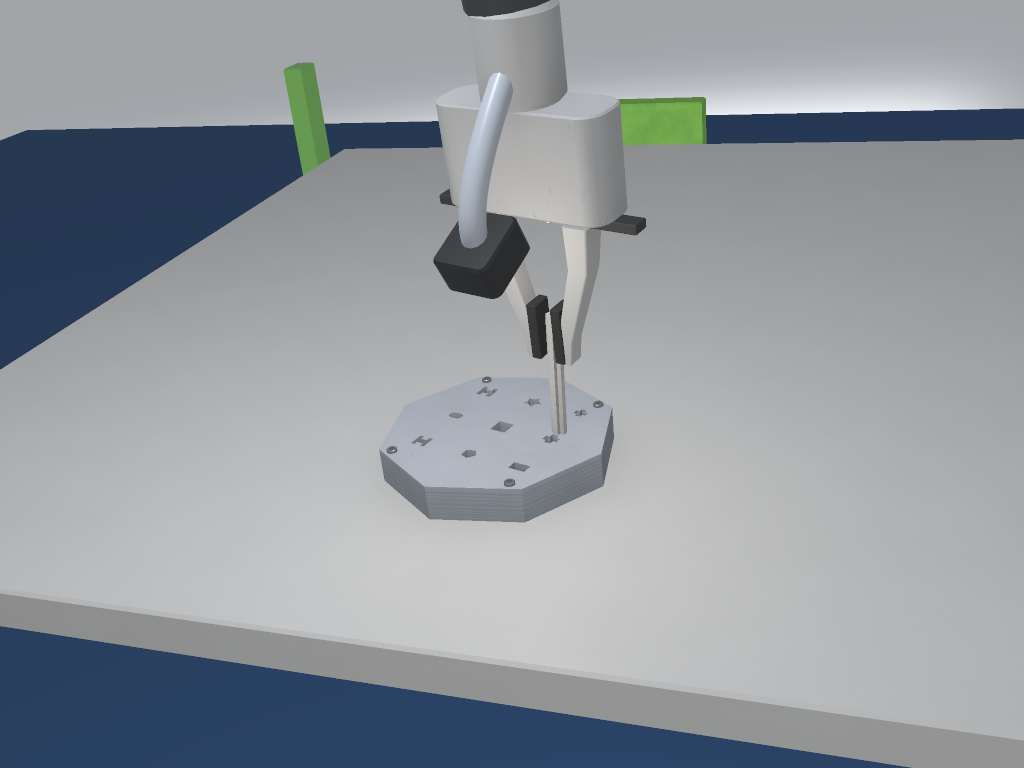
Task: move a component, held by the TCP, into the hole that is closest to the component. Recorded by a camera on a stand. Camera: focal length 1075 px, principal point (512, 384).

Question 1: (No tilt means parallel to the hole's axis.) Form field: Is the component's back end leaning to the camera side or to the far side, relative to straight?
The back end leans 5° to the far side.

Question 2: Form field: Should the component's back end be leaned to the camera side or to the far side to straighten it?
The back end should be leaned 5° to the camera side.

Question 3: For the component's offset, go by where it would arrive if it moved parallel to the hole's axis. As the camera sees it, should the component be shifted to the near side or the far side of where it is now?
the far side

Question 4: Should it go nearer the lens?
No

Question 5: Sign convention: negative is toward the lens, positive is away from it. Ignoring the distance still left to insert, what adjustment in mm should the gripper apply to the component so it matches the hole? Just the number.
9.6

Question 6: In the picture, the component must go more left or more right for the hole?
More left

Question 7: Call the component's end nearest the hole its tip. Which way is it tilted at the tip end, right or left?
left

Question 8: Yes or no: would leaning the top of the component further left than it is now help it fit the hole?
yes

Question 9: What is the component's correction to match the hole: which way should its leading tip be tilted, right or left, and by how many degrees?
Right, 2 degrees
